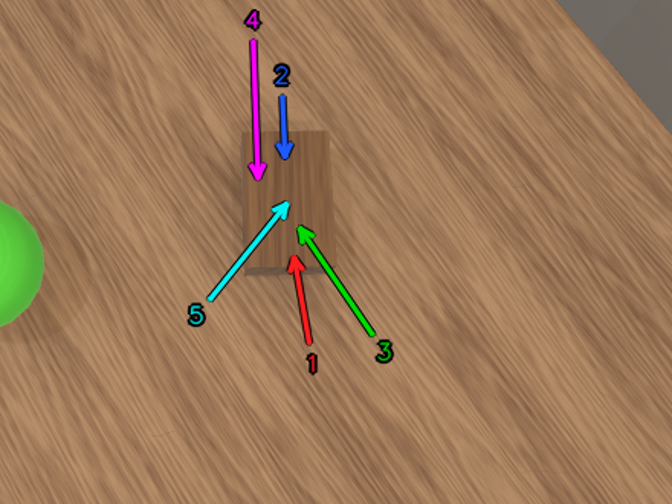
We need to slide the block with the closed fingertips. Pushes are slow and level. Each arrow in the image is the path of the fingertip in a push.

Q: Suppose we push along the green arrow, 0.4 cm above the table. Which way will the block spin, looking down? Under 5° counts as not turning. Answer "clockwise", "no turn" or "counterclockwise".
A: no turn
